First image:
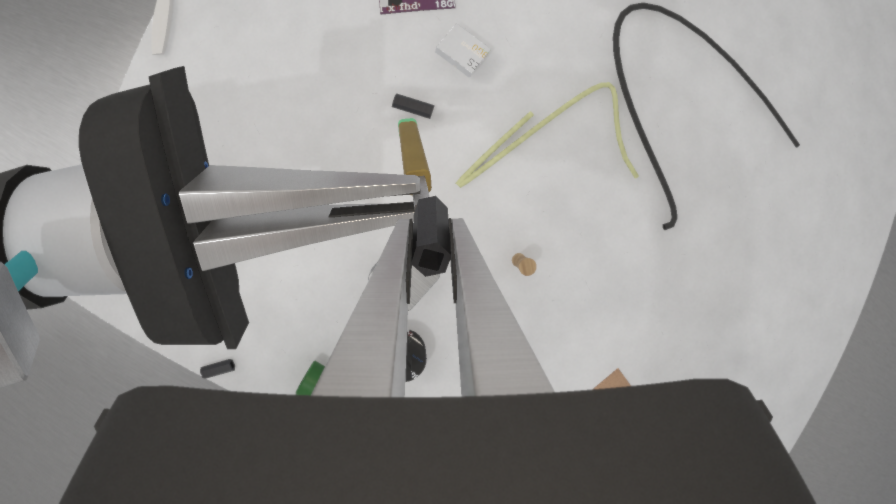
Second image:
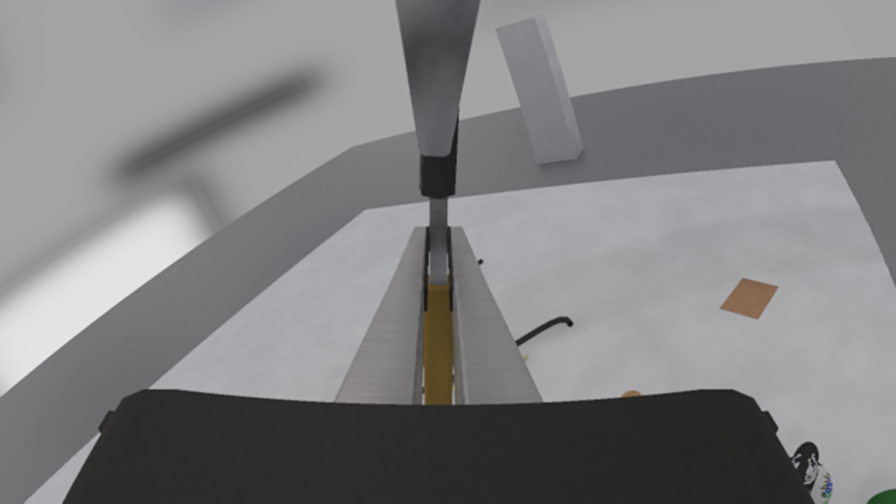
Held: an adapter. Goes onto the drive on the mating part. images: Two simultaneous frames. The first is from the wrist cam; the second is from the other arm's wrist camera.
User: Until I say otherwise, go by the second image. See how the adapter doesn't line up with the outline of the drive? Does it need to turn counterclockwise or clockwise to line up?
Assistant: counterclockwise

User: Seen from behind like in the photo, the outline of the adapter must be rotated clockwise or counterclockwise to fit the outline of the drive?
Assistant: counterclockwise

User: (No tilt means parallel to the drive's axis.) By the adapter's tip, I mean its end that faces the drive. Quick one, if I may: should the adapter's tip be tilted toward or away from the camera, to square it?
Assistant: Toward

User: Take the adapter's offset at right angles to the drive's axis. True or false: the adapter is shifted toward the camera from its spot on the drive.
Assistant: False

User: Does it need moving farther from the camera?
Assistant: No.

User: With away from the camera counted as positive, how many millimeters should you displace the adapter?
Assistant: -2.6 mm
